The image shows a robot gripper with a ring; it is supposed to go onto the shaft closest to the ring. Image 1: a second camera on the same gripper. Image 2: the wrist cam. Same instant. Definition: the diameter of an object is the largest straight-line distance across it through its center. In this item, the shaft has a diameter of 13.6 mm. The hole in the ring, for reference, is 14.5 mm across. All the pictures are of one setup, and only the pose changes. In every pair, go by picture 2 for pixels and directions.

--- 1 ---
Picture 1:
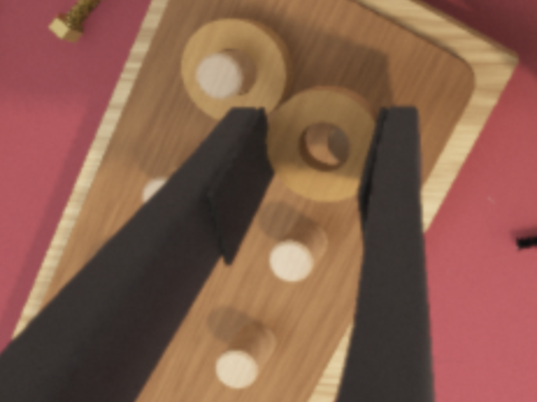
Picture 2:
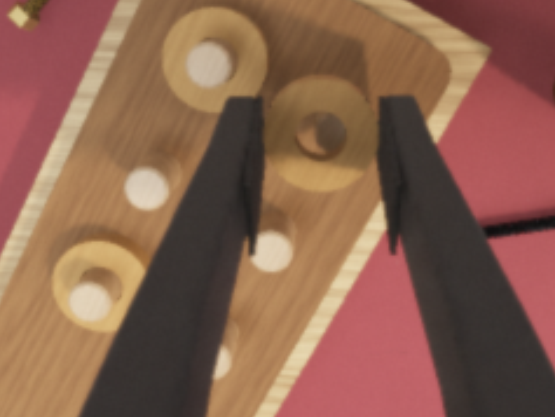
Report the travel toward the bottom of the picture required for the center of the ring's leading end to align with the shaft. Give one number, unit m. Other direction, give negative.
0.0022

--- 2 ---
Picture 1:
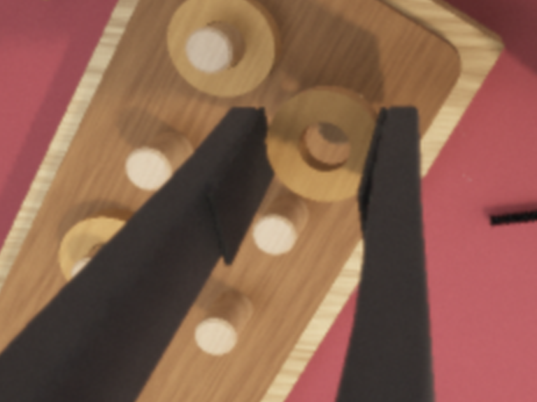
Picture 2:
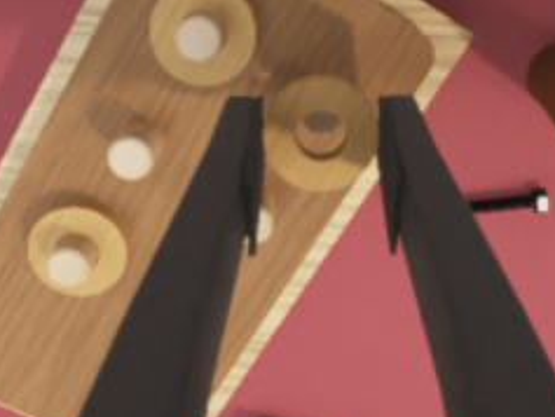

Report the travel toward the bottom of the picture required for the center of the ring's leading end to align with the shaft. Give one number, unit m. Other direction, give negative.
-0.0025
